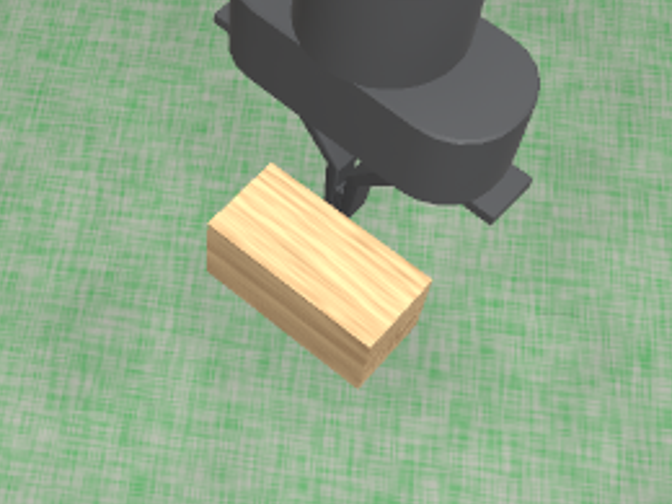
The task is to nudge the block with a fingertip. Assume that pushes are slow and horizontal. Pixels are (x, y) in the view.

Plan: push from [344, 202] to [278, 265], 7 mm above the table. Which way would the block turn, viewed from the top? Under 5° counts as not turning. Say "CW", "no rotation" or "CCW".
CCW
